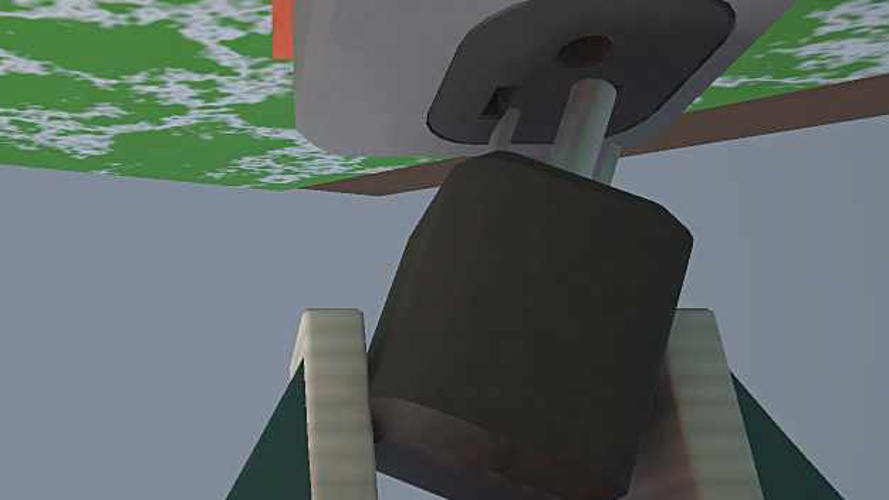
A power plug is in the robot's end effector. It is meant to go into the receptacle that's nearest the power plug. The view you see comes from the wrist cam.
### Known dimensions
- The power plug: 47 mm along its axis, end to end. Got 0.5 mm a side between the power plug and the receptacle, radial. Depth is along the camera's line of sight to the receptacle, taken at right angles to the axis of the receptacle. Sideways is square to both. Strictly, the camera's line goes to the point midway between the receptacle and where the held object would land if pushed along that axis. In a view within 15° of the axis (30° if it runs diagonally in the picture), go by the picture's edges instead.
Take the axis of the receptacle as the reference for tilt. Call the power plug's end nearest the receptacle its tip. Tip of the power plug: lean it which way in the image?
Left
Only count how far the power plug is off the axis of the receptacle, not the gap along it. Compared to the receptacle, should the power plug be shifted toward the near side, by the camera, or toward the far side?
Toward the far side, 0.7 mm.
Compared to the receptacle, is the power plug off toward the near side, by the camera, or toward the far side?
Toward the near side, 0.7 mm.
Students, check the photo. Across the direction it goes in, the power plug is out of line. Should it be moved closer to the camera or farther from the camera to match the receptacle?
Farther
